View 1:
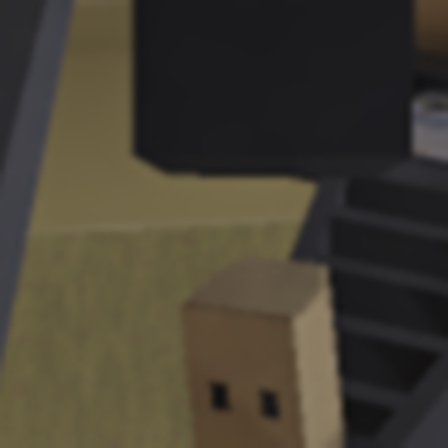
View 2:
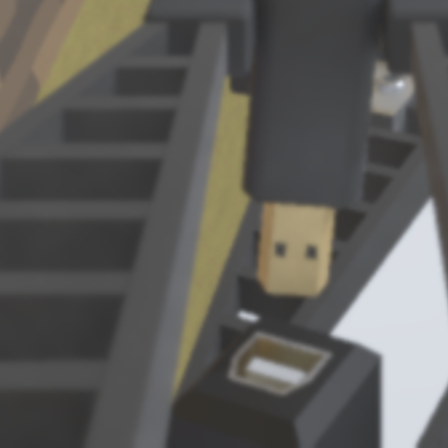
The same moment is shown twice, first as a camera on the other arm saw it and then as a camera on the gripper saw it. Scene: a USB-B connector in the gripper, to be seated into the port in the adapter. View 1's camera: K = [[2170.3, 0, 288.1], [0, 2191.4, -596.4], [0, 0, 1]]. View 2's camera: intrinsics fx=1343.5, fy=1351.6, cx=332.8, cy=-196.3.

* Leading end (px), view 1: (262, 284)
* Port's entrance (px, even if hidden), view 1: (268, 128)
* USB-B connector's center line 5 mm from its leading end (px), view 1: (269, 361)
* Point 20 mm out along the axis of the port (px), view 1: (266, 428)
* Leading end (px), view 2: (292, 277)
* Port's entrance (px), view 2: (275, 364)
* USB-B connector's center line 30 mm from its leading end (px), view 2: (316, 35)
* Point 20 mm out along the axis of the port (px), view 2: (274, 200)
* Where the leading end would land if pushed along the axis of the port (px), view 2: (292, 341)
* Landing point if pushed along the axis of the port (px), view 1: (262, 156)
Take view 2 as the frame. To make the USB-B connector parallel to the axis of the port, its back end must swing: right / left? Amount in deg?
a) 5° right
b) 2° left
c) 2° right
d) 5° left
d
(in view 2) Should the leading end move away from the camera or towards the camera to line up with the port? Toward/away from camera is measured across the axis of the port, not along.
Towards
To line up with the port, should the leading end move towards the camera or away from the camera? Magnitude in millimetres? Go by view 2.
Towards, 4.4 mm
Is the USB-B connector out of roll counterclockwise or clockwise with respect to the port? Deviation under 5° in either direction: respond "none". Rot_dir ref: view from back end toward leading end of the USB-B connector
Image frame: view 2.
Counterclockwise
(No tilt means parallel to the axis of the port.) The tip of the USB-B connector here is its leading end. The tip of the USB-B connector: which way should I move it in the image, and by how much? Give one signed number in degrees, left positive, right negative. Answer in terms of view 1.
-6°
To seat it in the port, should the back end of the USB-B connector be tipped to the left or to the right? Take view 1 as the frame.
left
